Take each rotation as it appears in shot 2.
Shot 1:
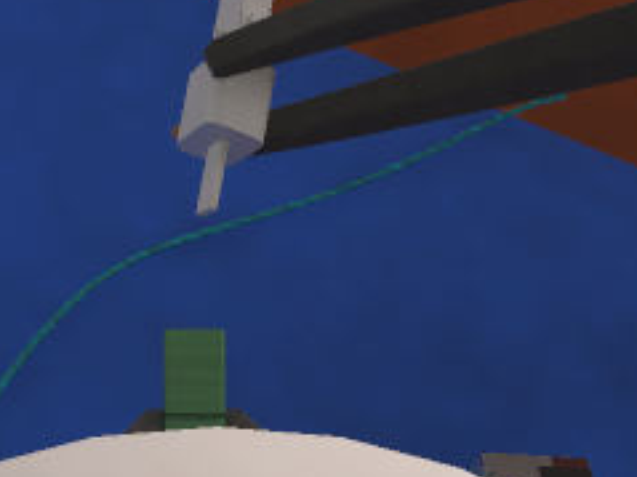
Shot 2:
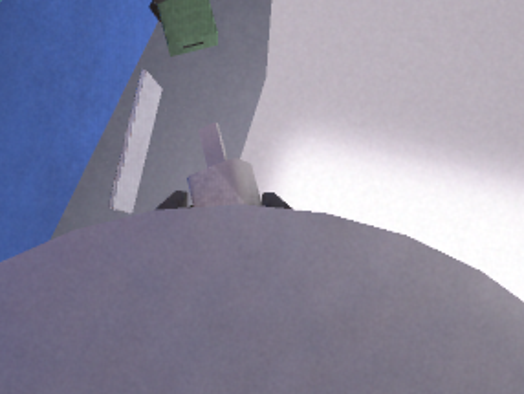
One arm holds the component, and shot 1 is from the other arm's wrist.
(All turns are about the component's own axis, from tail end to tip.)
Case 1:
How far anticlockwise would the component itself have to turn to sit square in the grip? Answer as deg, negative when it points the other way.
-28
